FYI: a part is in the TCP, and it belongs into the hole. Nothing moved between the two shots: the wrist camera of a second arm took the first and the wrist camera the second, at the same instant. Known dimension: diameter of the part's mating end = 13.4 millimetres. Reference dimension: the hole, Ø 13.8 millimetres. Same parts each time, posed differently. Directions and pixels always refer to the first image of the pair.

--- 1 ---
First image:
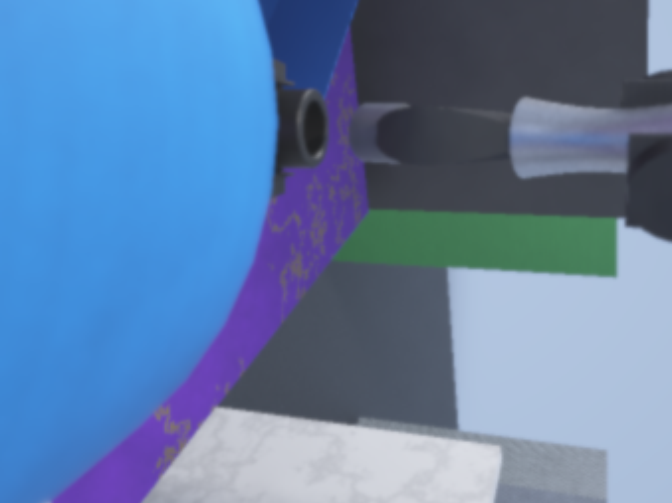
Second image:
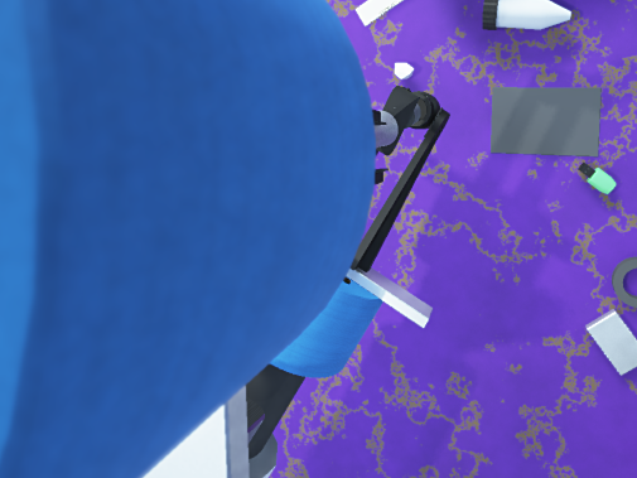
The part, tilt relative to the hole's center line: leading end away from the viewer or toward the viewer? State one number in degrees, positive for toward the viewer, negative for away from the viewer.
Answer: -14
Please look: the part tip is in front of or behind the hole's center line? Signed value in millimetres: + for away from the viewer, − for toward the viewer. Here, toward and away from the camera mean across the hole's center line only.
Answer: -1.5
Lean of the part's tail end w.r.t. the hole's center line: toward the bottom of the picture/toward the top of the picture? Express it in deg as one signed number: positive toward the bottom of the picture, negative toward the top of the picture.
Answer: 1
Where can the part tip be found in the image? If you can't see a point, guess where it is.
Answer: (364, 132)
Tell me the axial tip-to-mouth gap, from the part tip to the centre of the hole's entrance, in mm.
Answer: 12.9 mm

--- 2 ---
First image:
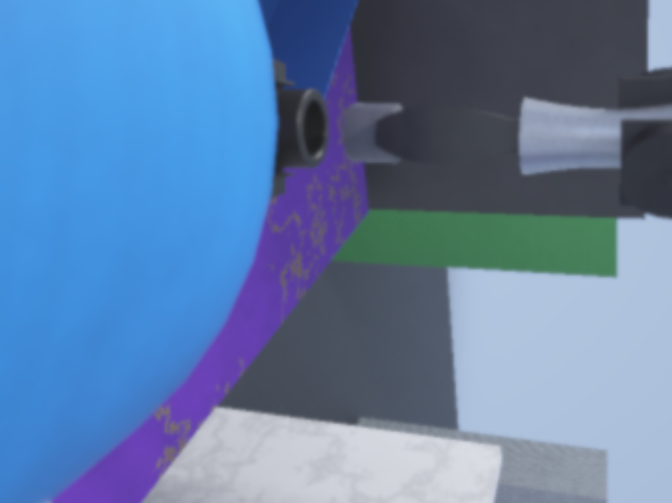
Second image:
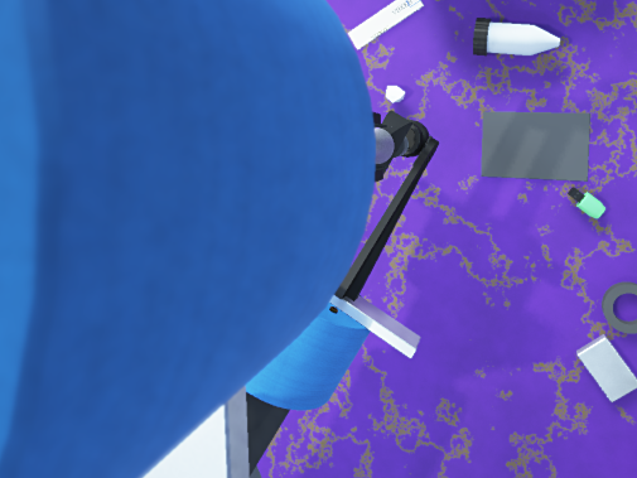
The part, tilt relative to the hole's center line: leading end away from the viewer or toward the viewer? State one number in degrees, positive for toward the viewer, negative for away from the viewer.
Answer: 0
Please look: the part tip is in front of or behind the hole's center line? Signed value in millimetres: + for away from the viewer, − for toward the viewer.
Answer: -3.6
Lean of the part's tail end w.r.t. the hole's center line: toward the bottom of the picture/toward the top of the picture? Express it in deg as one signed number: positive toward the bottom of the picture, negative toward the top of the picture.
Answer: 1
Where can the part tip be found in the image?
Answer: (352, 132)
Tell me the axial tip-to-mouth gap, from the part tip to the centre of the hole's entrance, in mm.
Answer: 10.9 mm

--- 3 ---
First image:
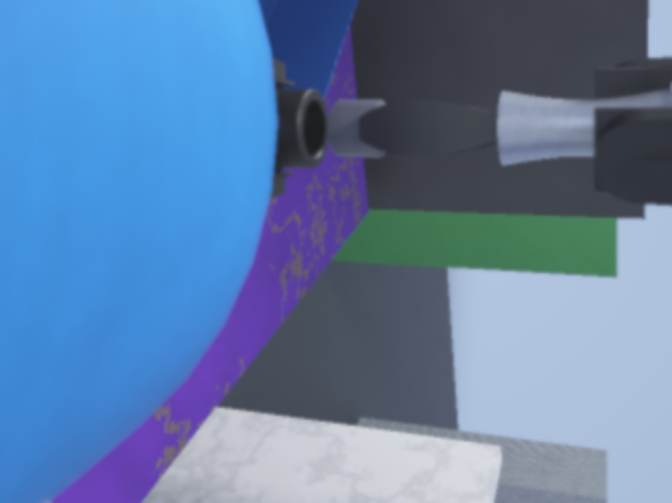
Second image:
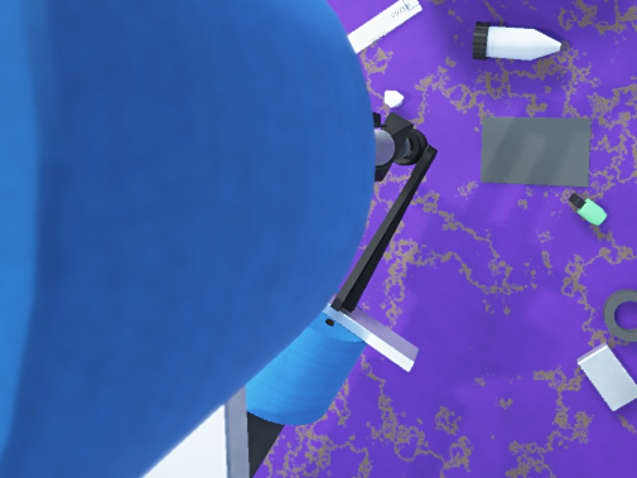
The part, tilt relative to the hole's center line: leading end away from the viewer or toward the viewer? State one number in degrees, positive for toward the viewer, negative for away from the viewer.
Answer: 0
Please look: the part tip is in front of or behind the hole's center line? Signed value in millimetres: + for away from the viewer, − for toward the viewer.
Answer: 0.0
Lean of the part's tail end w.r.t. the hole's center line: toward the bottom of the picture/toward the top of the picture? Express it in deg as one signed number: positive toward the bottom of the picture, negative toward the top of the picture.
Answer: 0
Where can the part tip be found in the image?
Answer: (337, 128)
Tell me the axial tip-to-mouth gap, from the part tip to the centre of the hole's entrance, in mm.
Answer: 5.8 mm

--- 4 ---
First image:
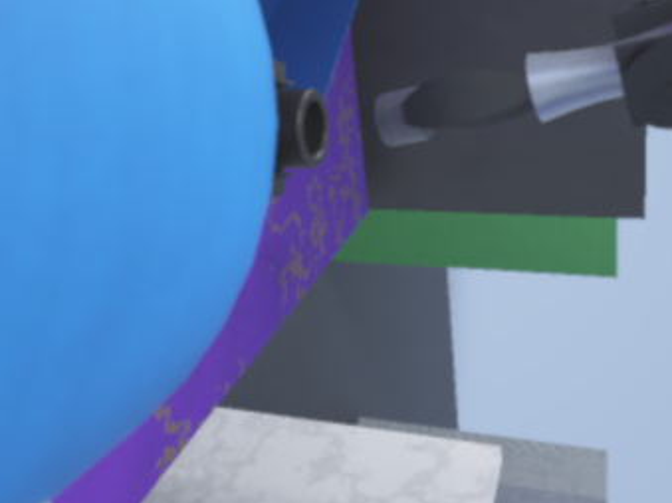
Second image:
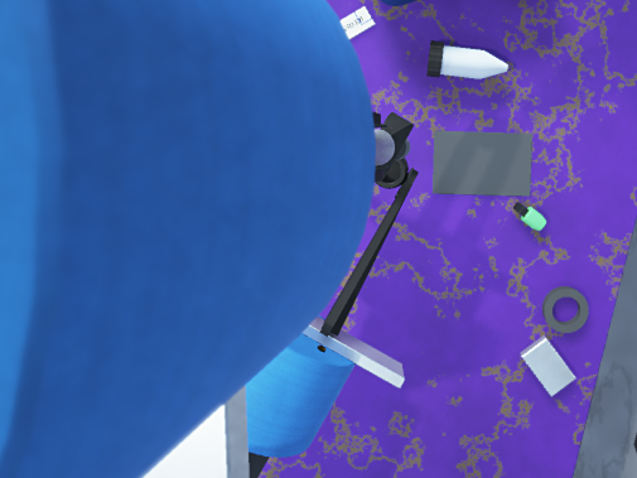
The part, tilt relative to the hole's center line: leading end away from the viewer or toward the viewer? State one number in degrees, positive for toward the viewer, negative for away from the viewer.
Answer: -6
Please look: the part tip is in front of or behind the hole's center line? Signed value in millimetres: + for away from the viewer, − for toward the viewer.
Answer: 15.2
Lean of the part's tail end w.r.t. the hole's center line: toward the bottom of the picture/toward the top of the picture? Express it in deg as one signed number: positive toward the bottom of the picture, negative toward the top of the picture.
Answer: -11
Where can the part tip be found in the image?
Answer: (385, 121)
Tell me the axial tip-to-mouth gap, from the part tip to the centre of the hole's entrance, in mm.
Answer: 12.9 mm

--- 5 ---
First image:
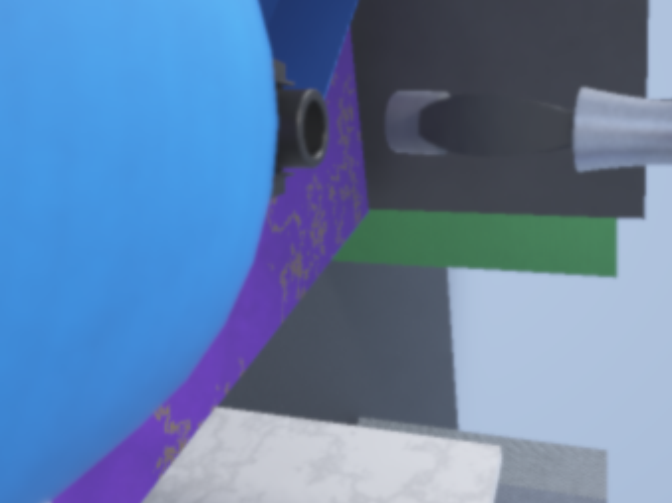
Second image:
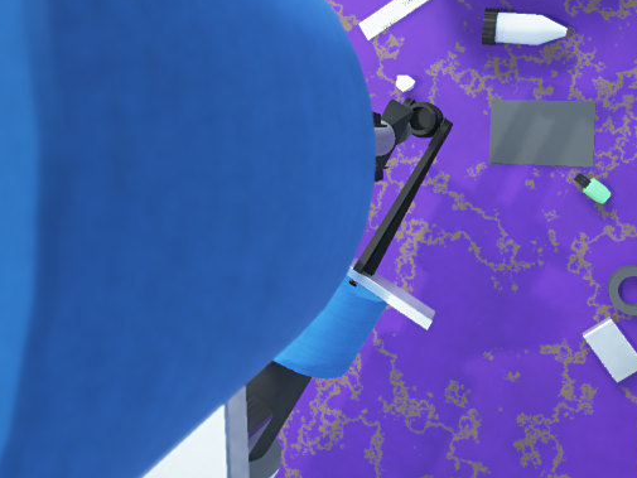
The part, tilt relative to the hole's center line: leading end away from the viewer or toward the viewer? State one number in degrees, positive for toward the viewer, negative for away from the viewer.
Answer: -7
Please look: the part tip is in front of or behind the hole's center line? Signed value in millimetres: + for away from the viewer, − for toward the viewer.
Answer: -9.2
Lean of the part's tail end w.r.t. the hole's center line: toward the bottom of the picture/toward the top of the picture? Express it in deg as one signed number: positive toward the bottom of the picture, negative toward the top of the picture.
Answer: 3
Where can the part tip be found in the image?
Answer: (396, 121)
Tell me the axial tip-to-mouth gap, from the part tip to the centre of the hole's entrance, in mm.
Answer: 23.2 mm
